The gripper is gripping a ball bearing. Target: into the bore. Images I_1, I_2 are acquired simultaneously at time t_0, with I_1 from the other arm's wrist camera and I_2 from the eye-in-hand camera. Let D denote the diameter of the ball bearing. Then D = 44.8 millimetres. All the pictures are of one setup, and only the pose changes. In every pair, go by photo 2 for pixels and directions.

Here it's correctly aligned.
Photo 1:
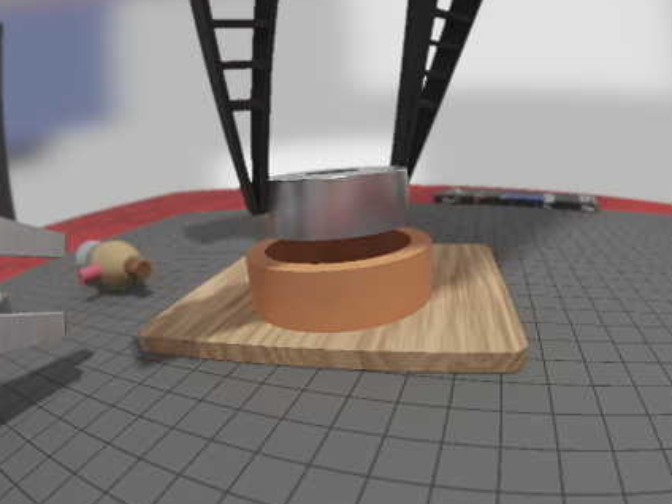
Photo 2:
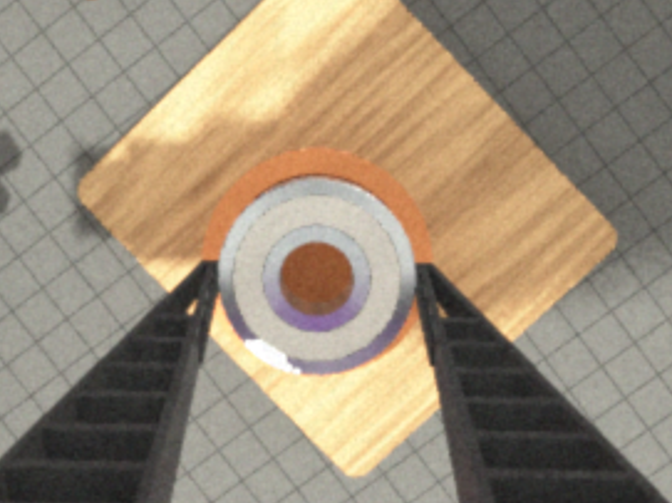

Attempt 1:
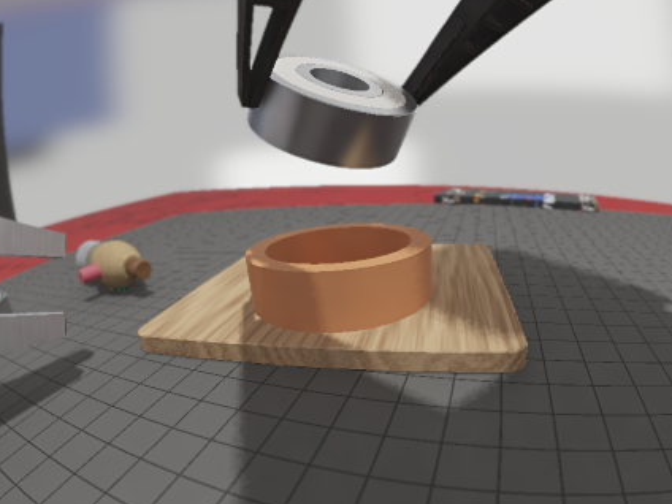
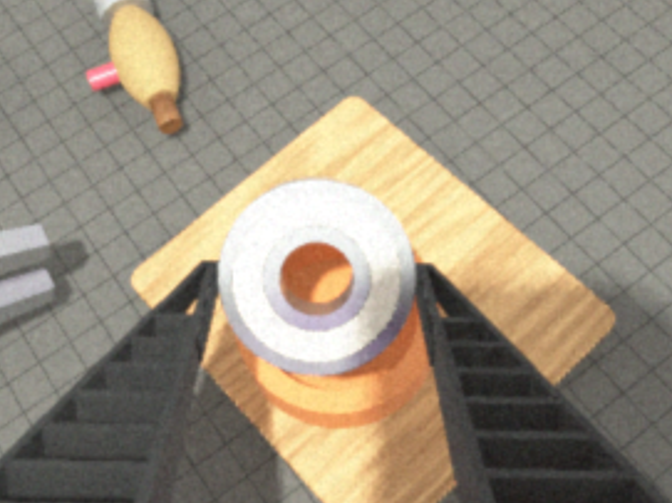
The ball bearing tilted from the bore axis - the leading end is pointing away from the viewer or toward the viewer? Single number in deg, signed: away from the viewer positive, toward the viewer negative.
33
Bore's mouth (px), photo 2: (335, 310)
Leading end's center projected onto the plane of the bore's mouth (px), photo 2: (325, 318)

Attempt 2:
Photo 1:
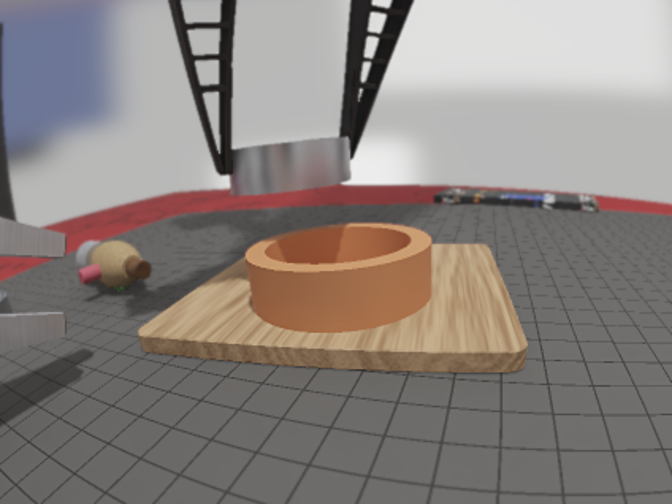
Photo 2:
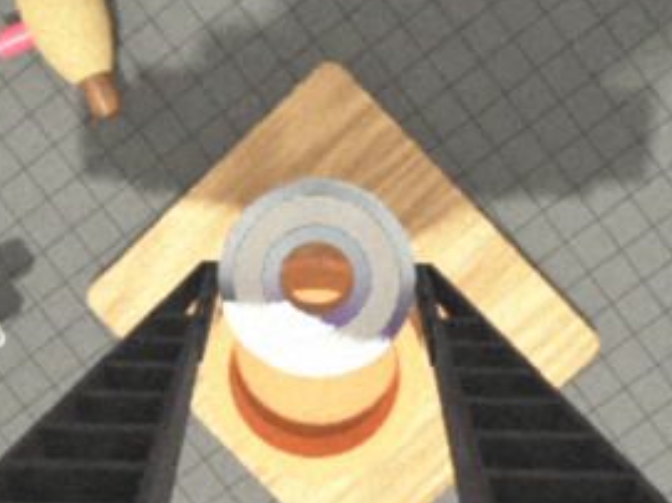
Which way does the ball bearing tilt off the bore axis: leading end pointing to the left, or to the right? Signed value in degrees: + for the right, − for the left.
1
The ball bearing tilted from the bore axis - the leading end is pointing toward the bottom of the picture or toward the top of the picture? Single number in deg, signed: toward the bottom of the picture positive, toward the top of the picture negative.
0
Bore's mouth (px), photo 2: (314, 374)
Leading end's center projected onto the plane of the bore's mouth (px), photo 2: (317, 258)

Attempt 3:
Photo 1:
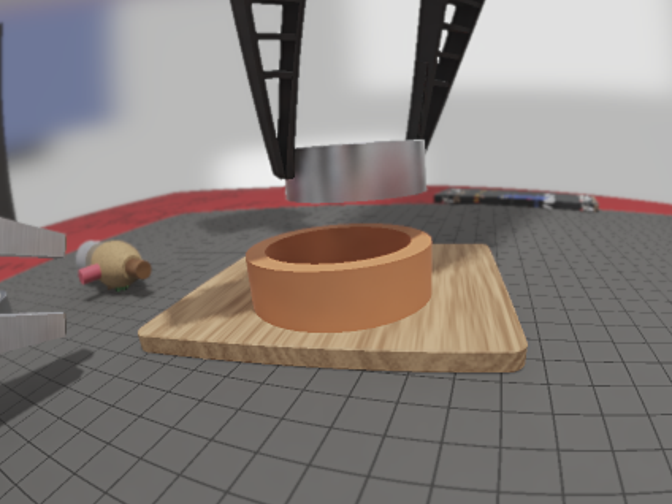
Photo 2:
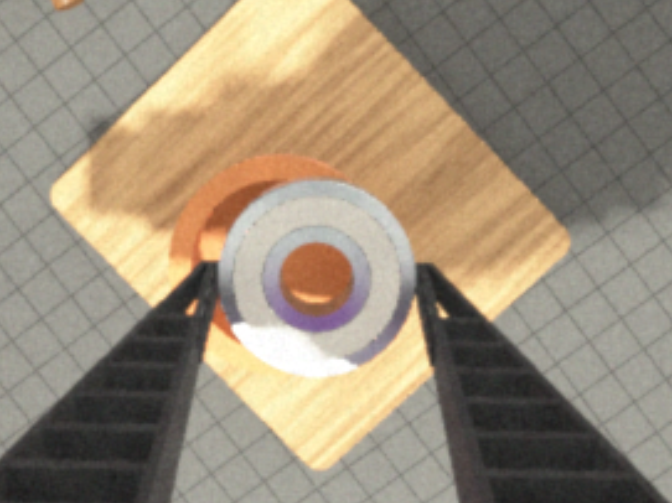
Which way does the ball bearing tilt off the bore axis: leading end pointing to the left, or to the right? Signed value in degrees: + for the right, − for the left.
0
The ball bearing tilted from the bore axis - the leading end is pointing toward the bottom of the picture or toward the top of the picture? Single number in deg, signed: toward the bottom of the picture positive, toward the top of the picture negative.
0
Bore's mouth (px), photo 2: (278, 267)
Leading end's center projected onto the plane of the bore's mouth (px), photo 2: (316, 258)
